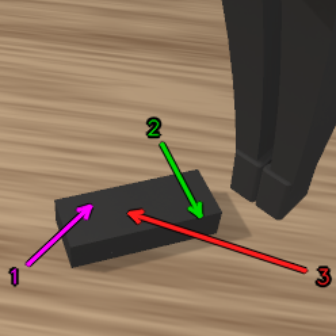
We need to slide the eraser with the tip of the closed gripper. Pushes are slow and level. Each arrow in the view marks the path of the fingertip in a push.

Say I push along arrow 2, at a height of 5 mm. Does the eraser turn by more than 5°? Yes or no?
Yes

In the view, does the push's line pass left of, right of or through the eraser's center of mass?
Right of it

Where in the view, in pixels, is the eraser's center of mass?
(136, 216)

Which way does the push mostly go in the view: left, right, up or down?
down

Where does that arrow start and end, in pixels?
From (162, 144) to (199, 215)
